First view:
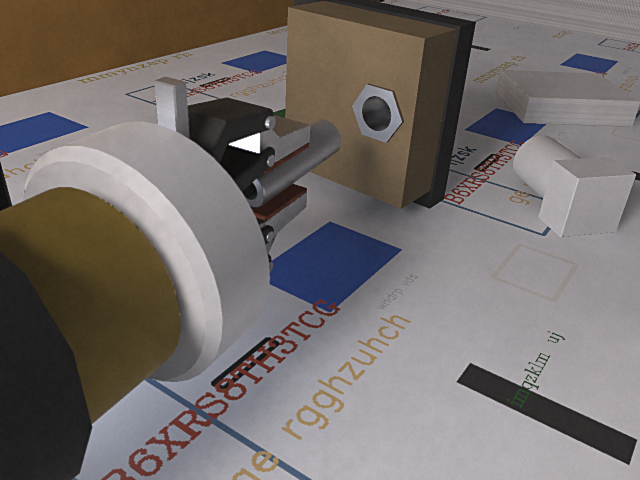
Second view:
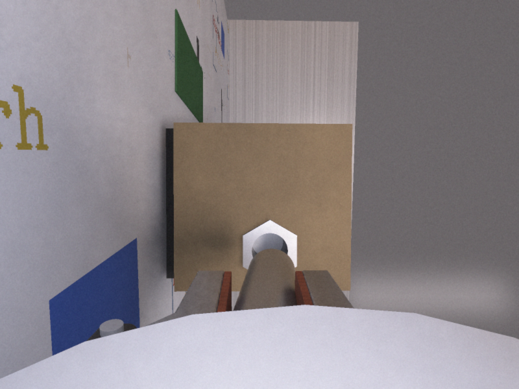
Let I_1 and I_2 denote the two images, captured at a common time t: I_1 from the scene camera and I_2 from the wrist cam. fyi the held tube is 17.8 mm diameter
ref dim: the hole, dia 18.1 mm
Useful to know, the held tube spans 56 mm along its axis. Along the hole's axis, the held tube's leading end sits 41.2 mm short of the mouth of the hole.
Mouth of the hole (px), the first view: (376, 113)
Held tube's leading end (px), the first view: (325, 137)
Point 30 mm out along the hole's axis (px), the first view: (340, 128)
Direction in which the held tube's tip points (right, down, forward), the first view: [0.57, -0.49, 0.66]
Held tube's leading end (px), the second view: (271, 271)
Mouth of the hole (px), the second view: (269, 251)
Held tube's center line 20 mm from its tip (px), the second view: (268, 291)
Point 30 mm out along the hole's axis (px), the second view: (273, 265)
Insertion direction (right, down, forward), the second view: [-0.03, -0.03, 1.00]
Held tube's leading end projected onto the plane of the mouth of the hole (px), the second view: (267, 250)
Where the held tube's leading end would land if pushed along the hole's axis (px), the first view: (375, 116)

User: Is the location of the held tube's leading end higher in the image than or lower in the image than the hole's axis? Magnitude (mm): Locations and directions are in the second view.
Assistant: 0.4 mm higher
